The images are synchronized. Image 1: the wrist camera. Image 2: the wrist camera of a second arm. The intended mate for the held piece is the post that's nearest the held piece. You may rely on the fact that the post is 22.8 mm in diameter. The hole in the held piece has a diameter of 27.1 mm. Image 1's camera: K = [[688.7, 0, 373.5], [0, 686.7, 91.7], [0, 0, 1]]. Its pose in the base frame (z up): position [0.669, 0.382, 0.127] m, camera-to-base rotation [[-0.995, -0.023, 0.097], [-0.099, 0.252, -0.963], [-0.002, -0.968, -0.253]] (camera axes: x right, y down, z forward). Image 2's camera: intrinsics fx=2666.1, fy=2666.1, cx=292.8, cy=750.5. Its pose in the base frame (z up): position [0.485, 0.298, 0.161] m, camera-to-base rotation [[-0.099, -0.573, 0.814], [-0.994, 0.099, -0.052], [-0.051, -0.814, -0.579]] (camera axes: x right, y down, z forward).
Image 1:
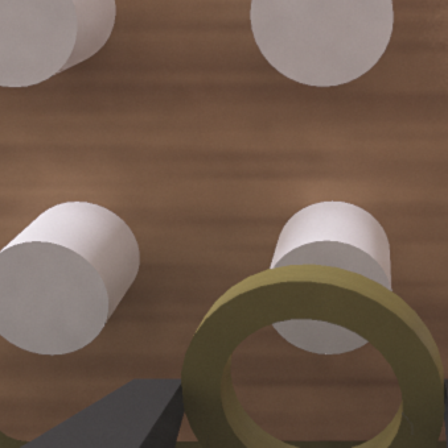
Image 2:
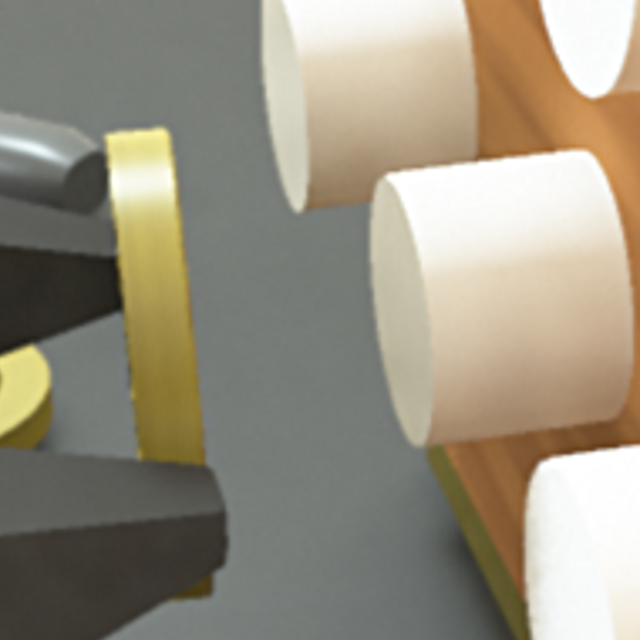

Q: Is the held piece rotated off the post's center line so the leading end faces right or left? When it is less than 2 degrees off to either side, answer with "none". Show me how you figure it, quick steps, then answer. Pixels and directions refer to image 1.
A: Leading end at x=316, y=378
10 mm back along its center line: x=303, y=424
If it were straight, that would be at x=310, y=424
The difference has a component of 6.9 px left
At about 7.16 px/mm, that's 6.9 / 7.16 = 1.0 mm
Its rear end leans asin(1.0 / 10) = 6° that way, so its leading end points right
So: right

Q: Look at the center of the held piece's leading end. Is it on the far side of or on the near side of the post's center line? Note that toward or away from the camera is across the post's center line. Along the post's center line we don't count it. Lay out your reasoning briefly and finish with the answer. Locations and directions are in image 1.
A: Image 1: leading end at x=316, y=378, post at x=327, y=298
Image 2: leading end at x=190, y=366, post at x=400, y=312
Let g be the gap along the axis, d the offset away from image 1's camera, and s the offset to the right in image 1
s ≈ -0.3 mm
In image 1 it looks 11.8 mm out along the axis: 0.52 g + 0.85 d = 11.8
In image 2 it looks 18.2 mm out along the axis: 0.98 g + 0.11 d - 0.16 s = 18.2
Solving: g = 18.2 mm, d = 2.7 mm
So: far side

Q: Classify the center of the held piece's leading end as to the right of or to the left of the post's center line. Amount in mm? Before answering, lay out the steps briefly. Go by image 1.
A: Leading end at x=316, y=378, post at x=327, y=298
Gap along the axis ≈ 18.2 mm
Pushed straight on, it lands at x=324, y=311
Its miss has a component of 1.6 px left
Scale that way ≈ 5.59 px/mm
Offset = 1.6 / 5.59 = 0.3 mm
So: 0.3 mm left

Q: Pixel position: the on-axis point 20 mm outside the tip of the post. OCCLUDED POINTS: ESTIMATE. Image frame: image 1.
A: x=319, y=370

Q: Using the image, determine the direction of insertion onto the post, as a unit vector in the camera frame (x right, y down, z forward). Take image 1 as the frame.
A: [0.00, -0.25, 0.97]

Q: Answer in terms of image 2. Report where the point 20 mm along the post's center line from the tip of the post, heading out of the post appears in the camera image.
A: x=168, y=344

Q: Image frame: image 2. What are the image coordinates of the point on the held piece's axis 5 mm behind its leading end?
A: x=131, y=372

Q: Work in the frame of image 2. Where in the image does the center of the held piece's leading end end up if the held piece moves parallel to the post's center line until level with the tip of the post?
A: x=400, y=337
